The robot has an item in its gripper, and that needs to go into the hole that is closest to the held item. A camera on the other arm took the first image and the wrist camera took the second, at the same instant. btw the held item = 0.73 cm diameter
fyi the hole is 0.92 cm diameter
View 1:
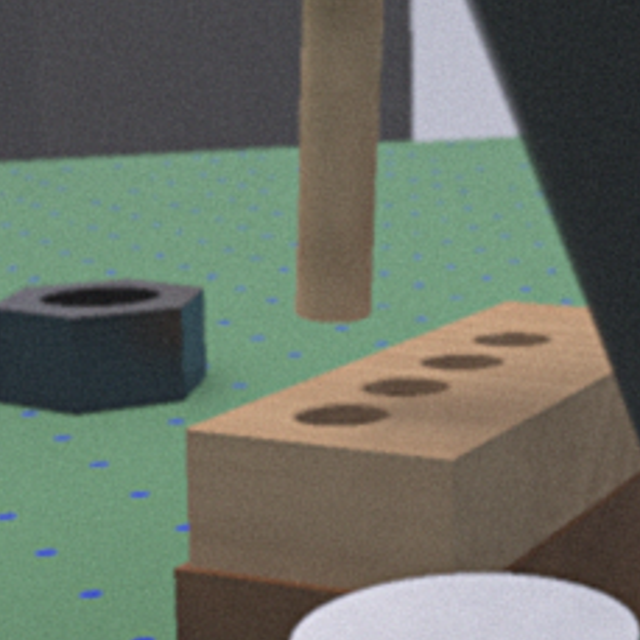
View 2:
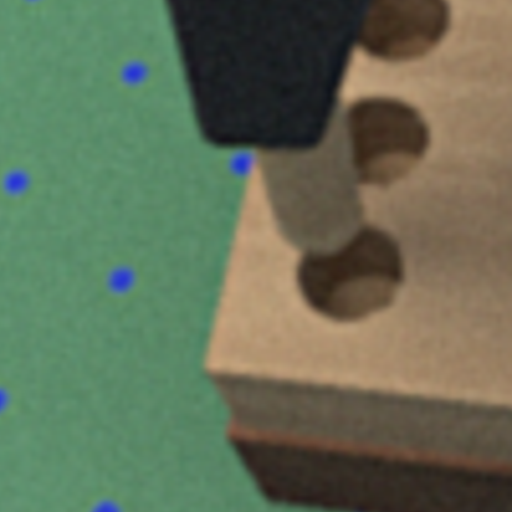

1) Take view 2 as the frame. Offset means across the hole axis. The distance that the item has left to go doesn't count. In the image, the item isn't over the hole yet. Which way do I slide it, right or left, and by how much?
Right, 0.7 mm

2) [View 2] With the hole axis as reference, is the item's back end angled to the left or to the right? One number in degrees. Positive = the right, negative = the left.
3

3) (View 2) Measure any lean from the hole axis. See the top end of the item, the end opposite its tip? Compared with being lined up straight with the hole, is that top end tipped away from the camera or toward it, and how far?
Toward the camera, 6 degrees.

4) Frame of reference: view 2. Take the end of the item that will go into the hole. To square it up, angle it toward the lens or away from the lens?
Toward the lens

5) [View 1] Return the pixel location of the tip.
x=333, y=312

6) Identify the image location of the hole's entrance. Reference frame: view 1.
x=342, y=413

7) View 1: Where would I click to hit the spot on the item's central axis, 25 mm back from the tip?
x=341, y=59

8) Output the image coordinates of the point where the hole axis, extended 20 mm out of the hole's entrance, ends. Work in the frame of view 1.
x=338, y=213

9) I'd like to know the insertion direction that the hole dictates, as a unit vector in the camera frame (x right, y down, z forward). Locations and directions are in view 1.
[-0.01, 0.99, 0.15]

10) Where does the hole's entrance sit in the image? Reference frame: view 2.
x=349, y=269

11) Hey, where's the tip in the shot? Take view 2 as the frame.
x=318, y=212

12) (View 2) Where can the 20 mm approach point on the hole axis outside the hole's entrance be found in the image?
x=306, y=158

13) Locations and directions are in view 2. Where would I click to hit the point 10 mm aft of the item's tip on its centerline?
x=305, y=162

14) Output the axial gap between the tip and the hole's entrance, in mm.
10.1 mm

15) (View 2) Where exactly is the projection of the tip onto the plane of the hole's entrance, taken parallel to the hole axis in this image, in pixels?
x=339, y=266

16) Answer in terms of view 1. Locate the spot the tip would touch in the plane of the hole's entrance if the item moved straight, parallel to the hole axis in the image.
x=335, y=412
